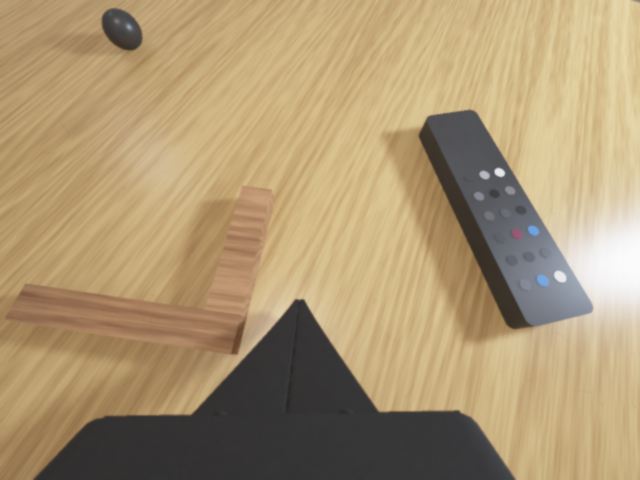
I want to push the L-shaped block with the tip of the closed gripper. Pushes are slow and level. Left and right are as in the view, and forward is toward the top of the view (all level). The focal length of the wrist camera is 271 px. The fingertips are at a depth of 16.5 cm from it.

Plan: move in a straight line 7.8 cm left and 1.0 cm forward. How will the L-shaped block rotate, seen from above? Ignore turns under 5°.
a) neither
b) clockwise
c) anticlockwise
a

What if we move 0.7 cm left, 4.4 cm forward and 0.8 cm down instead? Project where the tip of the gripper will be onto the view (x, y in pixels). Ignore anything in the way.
(292, 243)
